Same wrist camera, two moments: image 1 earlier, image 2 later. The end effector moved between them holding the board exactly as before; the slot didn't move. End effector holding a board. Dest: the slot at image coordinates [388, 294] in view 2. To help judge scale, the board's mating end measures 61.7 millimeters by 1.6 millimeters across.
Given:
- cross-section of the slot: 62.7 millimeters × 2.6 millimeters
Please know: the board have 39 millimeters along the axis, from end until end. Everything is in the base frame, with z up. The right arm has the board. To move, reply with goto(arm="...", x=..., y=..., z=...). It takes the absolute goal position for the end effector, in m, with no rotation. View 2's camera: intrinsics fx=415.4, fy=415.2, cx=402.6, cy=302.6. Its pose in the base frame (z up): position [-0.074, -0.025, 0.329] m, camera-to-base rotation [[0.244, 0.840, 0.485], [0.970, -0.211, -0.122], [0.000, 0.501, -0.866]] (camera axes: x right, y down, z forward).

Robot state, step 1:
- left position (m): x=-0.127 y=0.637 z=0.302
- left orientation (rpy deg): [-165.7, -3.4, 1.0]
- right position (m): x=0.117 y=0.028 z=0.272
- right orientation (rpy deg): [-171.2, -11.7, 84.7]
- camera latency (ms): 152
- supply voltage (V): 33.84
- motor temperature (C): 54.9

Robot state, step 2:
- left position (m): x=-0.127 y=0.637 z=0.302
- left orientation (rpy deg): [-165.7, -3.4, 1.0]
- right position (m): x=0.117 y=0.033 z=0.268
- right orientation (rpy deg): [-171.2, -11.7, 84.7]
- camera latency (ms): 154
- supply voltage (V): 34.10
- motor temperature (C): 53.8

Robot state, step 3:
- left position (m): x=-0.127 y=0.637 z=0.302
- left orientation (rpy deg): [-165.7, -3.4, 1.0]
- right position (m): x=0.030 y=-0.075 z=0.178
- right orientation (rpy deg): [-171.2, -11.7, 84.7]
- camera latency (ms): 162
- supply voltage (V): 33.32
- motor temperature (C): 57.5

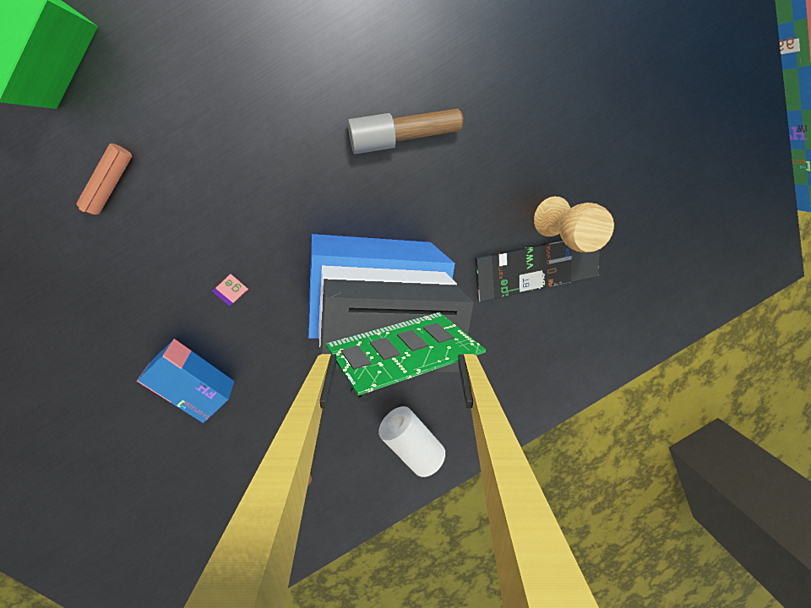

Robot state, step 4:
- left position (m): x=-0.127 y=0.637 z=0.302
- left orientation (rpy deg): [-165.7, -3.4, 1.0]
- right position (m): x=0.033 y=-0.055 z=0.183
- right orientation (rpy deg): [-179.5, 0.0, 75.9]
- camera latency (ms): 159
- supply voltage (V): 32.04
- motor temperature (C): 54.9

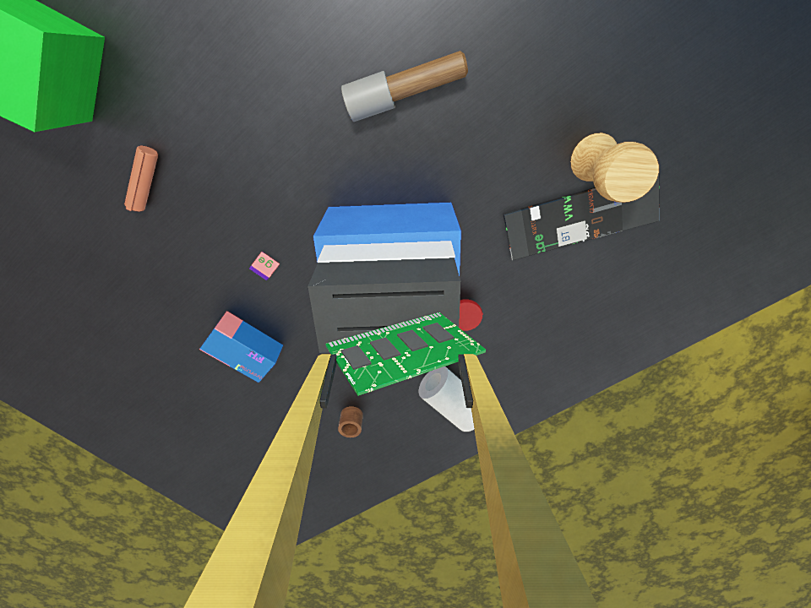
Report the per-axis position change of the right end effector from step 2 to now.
x=-0.084 y=-0.088 z=-0.085

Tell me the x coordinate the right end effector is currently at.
0.033 m

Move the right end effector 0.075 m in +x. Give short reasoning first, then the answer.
Now at x=0.033 y=-0.055 z=0.183
Move by x=0.075 y=0.000 z=0.000
x: 0.033 + 0.075 = 0.108
y: -0.055 + 0.000 = -0.055
z: 0.183 + 0.000 = 0.183
Answer: goto(arm="right", x=0.108, y=-0.055, z=0.183)

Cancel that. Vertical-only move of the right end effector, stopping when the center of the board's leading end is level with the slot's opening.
goto(arm="right", x=0.033, y=-0.055, z=0.149)
